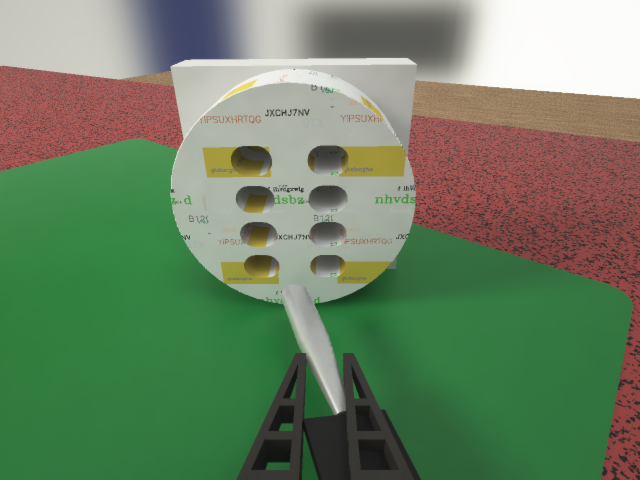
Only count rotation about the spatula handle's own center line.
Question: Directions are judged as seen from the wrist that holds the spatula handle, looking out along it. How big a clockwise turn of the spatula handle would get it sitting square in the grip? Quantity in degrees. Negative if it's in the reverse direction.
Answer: -13.3
